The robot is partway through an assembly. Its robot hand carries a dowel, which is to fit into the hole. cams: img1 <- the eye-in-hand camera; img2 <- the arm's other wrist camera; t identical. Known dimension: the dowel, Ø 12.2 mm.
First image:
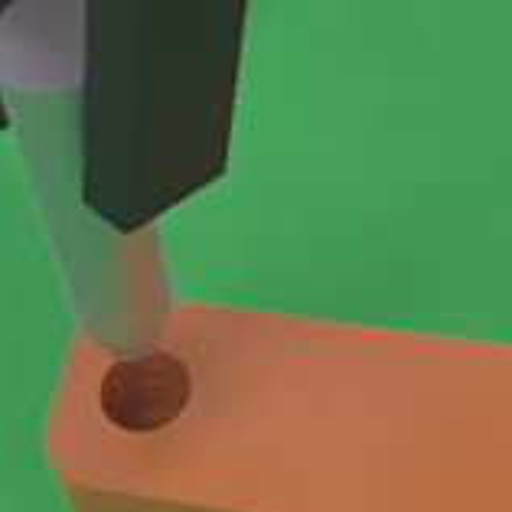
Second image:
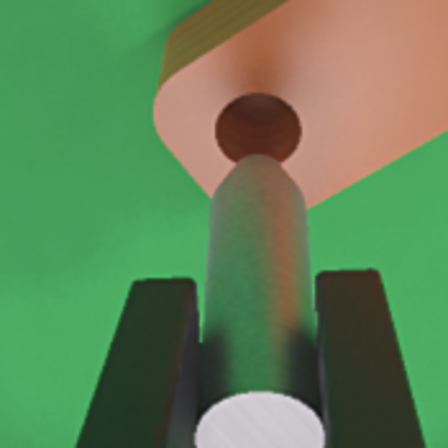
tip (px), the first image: (130, 336)
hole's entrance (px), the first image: (145, 390)
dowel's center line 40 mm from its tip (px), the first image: (66, 92)
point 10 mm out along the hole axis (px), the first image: (133, 347)
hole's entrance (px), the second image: (258, 131)
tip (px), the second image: (257, 178)
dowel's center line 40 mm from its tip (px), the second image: (259, 391)
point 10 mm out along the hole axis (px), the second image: (258, 168)
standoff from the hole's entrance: 12.4 mm
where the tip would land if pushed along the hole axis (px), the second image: (257, 132)
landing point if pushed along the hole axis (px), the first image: (144, 390)
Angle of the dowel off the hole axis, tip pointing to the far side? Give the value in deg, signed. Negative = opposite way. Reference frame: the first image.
0
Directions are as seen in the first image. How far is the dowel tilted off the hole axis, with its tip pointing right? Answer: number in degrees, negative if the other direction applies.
0
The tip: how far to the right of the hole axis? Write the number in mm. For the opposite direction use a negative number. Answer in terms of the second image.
0.0
